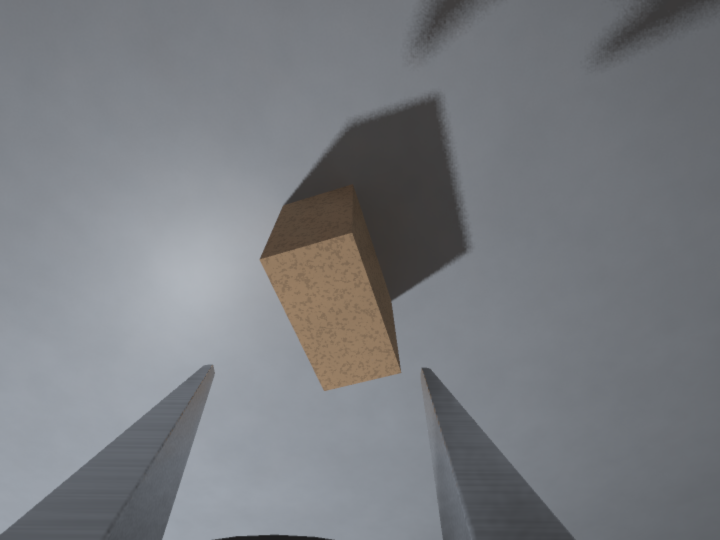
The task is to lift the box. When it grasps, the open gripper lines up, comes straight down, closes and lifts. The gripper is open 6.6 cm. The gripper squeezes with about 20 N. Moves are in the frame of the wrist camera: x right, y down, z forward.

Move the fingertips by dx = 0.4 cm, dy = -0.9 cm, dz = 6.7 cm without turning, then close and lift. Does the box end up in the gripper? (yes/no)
yes

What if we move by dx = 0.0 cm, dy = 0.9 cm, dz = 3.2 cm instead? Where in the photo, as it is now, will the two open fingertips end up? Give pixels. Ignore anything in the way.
[243, 371] and [408, 373]

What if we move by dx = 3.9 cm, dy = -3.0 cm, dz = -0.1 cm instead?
[335, 275] and [542, 279]
